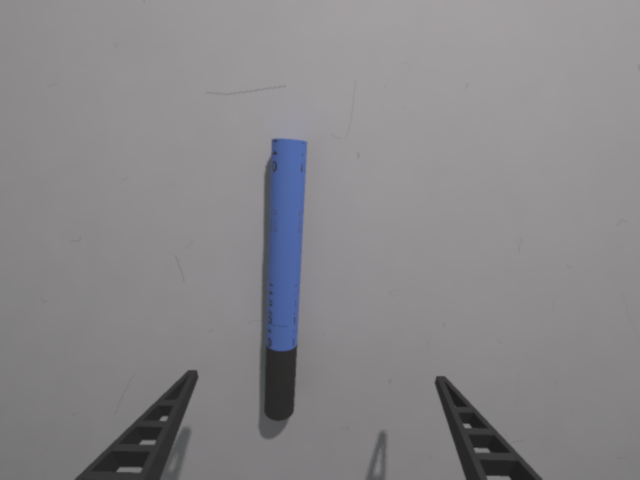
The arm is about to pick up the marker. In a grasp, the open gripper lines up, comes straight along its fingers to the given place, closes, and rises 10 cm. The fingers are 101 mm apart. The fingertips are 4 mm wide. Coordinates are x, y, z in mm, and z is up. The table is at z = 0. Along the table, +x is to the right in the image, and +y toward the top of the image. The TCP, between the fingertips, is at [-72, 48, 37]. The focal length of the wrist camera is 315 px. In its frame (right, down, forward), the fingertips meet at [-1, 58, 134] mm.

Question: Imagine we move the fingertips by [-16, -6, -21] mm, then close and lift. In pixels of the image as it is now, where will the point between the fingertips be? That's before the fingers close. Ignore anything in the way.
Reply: [284, 360]

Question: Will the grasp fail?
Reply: Yes

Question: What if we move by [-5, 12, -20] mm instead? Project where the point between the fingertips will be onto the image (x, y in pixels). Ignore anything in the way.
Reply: [307, 328]

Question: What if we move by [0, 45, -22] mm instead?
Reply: [317, 260]

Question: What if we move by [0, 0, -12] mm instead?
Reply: [317, 360]

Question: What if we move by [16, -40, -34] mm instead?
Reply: [347, 401]
